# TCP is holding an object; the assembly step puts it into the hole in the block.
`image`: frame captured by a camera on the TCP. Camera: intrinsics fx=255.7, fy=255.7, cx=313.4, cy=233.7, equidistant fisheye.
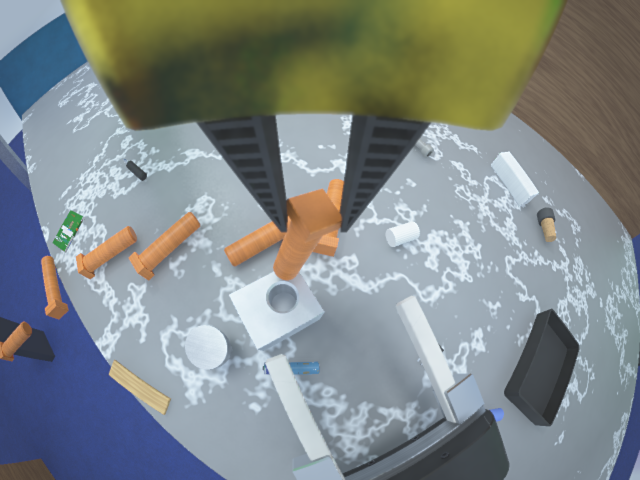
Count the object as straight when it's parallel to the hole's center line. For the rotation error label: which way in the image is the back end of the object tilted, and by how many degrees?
Right, 13°
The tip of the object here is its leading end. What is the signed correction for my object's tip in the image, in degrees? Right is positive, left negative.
13°
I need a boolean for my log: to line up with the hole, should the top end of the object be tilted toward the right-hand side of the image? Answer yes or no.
no
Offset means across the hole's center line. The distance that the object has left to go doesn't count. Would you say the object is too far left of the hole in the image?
No
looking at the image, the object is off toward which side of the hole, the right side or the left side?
the right side
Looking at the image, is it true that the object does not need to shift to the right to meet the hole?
Yes
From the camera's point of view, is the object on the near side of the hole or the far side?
The far side.
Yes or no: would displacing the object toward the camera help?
Yes
